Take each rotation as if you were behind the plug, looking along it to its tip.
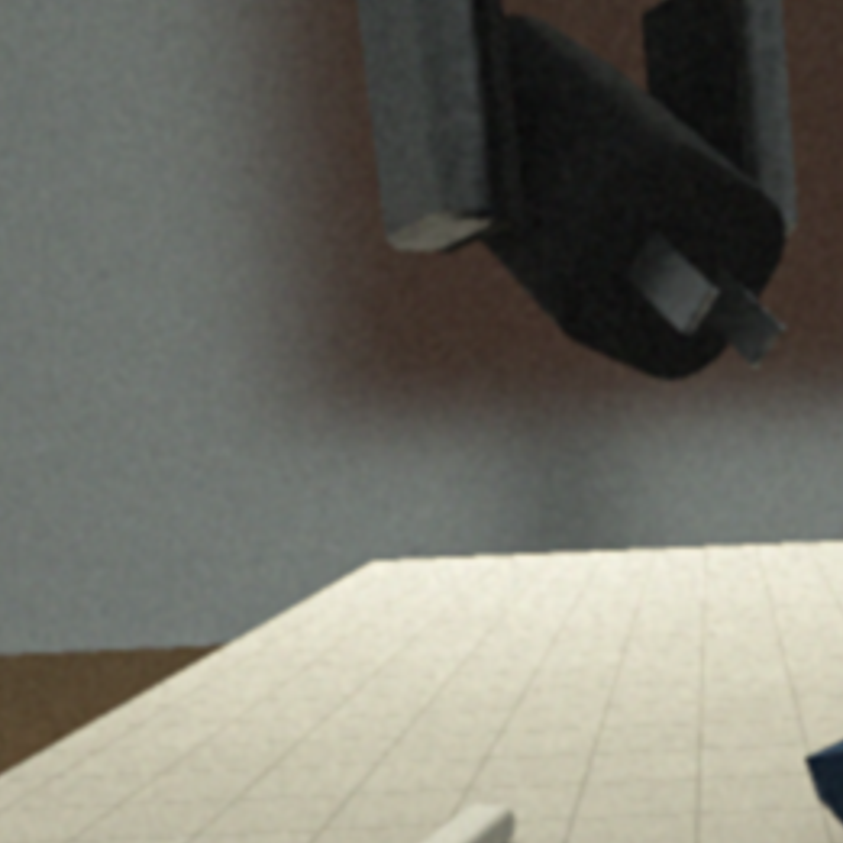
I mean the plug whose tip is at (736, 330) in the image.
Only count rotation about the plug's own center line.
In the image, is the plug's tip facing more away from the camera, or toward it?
Toward
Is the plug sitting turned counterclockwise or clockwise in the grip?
Counterclockwise
